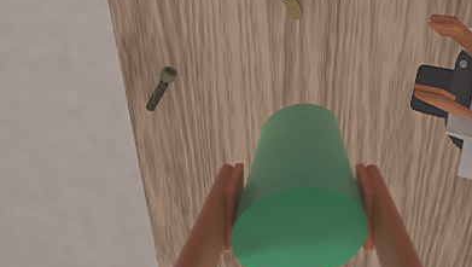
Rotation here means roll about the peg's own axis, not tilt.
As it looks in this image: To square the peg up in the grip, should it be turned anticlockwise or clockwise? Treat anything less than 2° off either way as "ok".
Clockwise

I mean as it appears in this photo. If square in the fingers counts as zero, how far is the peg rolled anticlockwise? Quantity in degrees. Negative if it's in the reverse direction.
10
